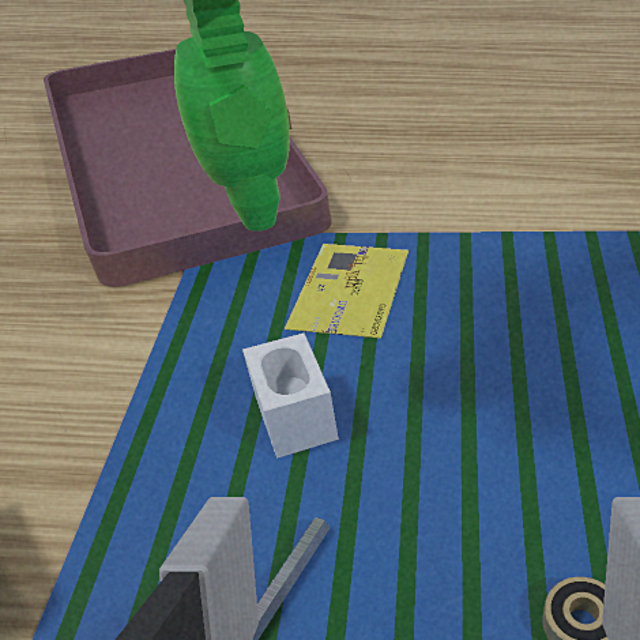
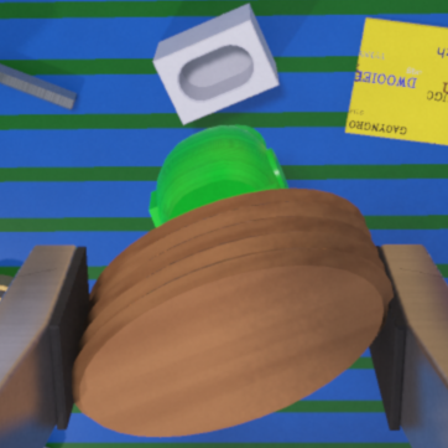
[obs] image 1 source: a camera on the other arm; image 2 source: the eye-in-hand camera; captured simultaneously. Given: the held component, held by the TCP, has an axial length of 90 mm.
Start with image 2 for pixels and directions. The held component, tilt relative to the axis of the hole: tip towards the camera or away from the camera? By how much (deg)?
1° away

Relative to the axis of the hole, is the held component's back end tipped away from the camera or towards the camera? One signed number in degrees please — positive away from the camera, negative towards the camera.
-1

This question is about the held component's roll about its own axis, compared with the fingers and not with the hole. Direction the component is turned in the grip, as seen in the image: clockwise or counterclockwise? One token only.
counterclockwise

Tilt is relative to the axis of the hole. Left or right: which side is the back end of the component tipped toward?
Right

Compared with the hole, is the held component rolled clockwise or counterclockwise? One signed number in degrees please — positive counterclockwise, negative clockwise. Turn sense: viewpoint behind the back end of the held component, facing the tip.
-1

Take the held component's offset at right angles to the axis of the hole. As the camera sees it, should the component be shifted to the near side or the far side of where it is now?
the near side

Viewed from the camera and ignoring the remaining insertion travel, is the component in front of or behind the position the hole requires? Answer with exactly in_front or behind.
behind

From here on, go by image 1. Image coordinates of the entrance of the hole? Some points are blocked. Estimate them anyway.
x=284, y=369

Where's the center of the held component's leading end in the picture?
x=257, y=217

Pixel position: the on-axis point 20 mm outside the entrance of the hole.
x=274, y=324

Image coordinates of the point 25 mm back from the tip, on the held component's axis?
x=238, y=132

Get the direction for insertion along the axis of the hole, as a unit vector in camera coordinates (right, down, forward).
[0.02, 0.67, 0.74]

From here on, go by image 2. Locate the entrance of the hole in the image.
x=216, y=73

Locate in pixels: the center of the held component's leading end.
x=218, y=147

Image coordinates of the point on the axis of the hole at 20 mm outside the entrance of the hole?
x=214, y=93

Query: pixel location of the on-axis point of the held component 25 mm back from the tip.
x=220, y=186

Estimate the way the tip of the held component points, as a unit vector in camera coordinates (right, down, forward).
[-0.02, -0.32, 0.95]

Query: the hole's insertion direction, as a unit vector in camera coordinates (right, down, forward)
[0.02, -0.33, 0.94]

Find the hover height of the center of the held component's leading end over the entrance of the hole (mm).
59

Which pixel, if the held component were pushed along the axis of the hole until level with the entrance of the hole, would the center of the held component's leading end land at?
x=221, y=78

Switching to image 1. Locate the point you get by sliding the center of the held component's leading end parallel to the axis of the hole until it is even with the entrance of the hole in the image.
x=290, y=366
